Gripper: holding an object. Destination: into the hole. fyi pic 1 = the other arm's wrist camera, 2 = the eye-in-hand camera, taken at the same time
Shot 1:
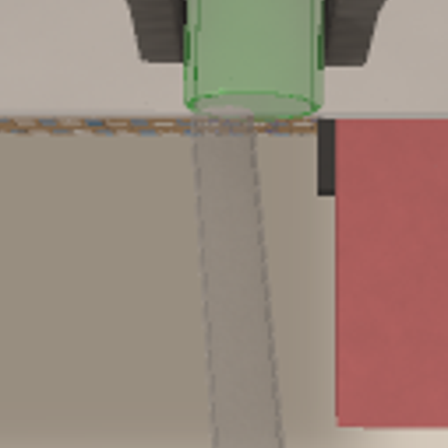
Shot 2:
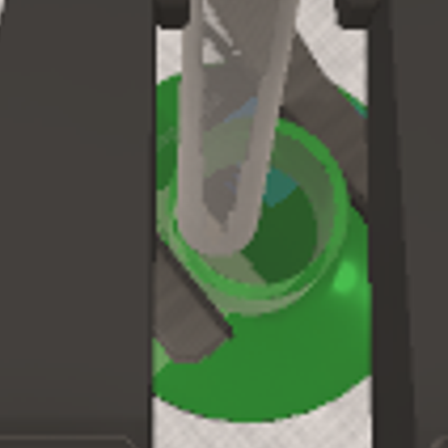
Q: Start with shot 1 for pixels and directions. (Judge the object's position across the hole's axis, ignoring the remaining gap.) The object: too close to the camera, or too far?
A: Too close
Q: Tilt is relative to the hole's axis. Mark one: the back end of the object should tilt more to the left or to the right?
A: left
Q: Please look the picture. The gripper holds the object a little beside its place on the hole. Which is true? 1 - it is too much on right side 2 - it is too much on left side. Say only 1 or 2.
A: 2
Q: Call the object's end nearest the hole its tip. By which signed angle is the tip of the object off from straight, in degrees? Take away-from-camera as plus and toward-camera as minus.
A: +7°
